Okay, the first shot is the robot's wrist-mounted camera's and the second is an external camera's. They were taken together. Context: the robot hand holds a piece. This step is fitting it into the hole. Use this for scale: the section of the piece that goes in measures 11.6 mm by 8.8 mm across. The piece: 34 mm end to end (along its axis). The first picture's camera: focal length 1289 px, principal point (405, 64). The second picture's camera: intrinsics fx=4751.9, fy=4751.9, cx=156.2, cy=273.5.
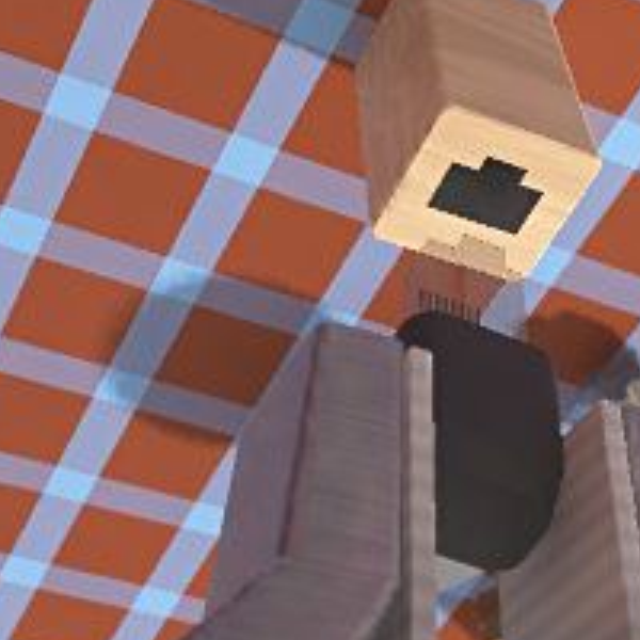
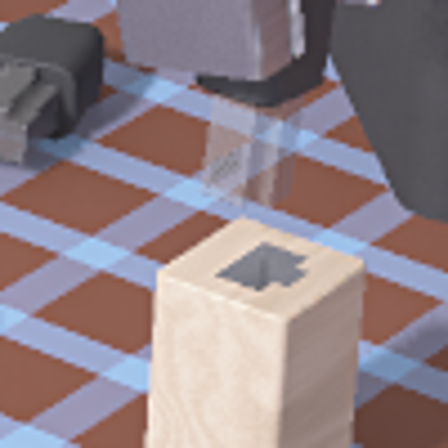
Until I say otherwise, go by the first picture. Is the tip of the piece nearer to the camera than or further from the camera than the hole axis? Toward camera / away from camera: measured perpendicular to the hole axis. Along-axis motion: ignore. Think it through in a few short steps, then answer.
The first picture: tip at (462, 275), hole at (485, 199)
The second picture: tip at (244, 190), hole at (262, 266)
Let g be the gap along the axis, d the offset away from the first picture's camera, and s the offset to the right in the first picture
s ≈ -4.2 mm
In the first picture it looks 7.8 mm out along the axis: 0.64 g + 0.77 d + 0.02 s = 7.8
In the second picture it looks 9.8 mm out along the axis: 0.88 g - 0.04 d - 0.47 s = 9.8
Solving: g = 9.0 mm, d = 2.7 mm
Answer: Further

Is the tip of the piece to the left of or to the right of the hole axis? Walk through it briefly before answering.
Tip at (462, 275), hole at (485, 199)
Gap along the axis ≈ 9.0 mm
Pushed straight in, it lands at (453, 223)
Its miss has a component of 35.5 px to the left
Scale that way ≈ 8.55 px/mm
Offset = 35.5 / 8.55 = 4.2 mm
Answer: Left

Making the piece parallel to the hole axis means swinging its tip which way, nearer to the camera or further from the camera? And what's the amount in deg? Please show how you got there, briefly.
If it were straight, the piece would be seen about 43° from end-on
It's seen about 39° from end-on
Its tail end leans 43 - 39 = 4° nearer to the camera, so its tip points further from the camera
Answer: 4° nearer

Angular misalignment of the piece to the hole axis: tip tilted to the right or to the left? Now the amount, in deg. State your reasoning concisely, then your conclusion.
Tip at (462, 275)
30 mm back along its center line: (466, 484)
If it were straight, that would be at (500, 495)
The difference has a component of 31.4 px to the left
At about 10.87 px/mm, that's 31.4 / 10.87 = 2.9 mm
Its tail end leans asin(2.9 / 30) = 6° that way, so its tip points to the right
Answer: 6° right

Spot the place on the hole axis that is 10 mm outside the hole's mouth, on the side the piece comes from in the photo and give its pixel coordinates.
(497, 256)

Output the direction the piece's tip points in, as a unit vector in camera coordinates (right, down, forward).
[0.03, -0.50, 0.87]

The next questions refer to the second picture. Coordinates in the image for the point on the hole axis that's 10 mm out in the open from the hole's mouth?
(267, 199)

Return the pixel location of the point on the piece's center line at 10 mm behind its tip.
(254, 119)

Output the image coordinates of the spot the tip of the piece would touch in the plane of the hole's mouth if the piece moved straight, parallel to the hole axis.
(239, 251)
